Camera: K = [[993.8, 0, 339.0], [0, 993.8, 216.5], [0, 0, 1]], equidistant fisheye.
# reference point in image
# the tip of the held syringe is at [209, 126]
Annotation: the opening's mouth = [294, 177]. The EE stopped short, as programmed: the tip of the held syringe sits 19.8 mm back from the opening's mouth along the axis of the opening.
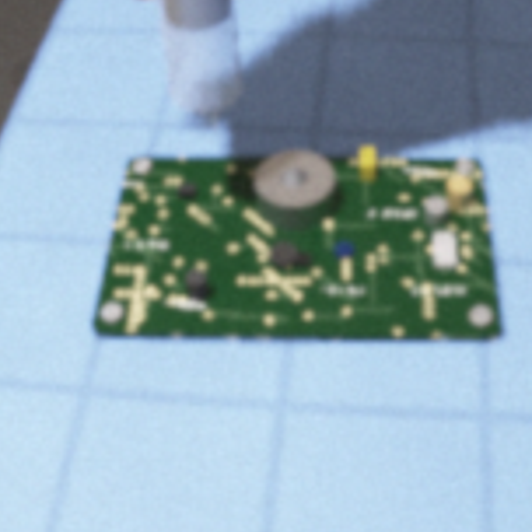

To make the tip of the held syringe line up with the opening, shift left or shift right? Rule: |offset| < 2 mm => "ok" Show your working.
Leading end at [209, 126], opening at [294, 177]
Gap along the axis ≈ 19.8 mm
Pushed straight in, it lands at [216, 181]
Its miss has a component of 77.8 px left
Scale that way ≈ 3.71 px/mm
Offset = 77.8 / 3.71 = 21.0 mm
So: right
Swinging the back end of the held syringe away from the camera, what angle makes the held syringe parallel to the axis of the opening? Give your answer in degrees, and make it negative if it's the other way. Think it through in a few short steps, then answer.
If it were straight, the held syringe would be seen about 49° from end-on
It's seen about 51° from end-on
Its back end leans 51 - 49 = 2° farther from the camera, so its leading end points closer to the camera
So: -2
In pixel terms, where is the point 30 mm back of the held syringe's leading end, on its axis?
[199, 29]
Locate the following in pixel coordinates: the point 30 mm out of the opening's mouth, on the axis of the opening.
[290, 92]
